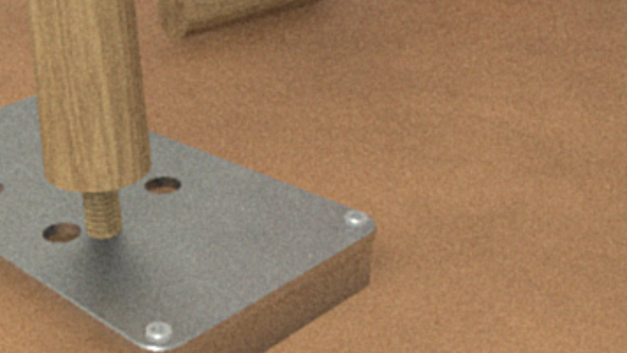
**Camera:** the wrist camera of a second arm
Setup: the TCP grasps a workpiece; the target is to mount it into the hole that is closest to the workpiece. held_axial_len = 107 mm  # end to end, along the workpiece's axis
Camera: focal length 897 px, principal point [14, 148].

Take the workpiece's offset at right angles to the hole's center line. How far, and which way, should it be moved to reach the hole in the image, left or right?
11.4 mm left
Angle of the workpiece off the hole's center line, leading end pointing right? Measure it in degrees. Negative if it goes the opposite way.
1
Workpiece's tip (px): [104, 230]
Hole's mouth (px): [61, 232]
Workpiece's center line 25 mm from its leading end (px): [95, 144]
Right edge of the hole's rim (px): [81, 230]
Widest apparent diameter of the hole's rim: 40 px
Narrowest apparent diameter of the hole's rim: 20 px
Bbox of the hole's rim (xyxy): [41, 222, 81, 242]
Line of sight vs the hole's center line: 60°
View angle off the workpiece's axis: 60°
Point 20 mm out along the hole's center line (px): [54, 165]
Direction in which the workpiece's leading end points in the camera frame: [0.13, 0.91, 0.40]
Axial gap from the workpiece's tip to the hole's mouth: 0.5 mm
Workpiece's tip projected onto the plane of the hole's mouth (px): [104, 231]
